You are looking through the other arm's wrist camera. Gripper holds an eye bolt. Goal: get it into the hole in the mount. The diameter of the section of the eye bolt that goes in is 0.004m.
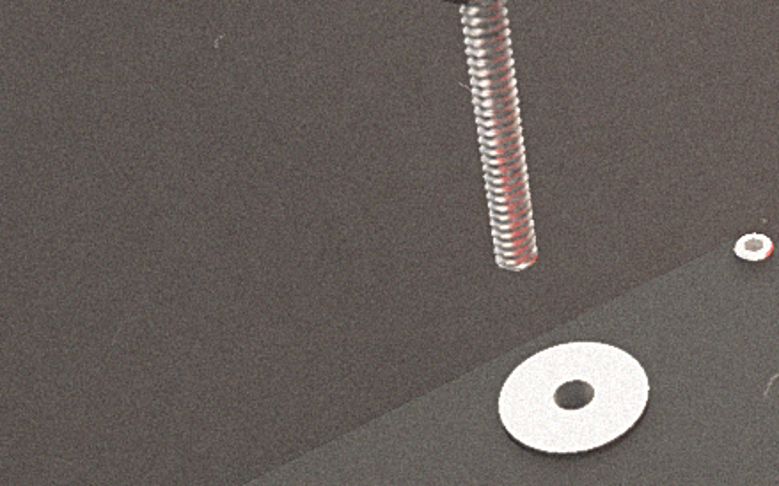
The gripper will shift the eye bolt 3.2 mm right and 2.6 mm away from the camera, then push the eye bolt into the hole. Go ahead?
Not yet. Tilt the eye bolt's top 2° left and 9° towards the camera, pivoting on its tip. Then make that move, and guide it straight in.
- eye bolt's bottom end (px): [517, 260]
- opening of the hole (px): [574, 394]
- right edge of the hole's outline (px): [594, 390]
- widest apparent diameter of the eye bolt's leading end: 42 px
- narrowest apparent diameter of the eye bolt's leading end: 21 px
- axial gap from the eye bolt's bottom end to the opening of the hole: 21.8 mm
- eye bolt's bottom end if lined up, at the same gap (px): [547, 236]
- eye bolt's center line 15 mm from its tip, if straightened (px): [493, 132]
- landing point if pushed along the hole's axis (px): [546, 419]
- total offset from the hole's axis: 4.1 mm
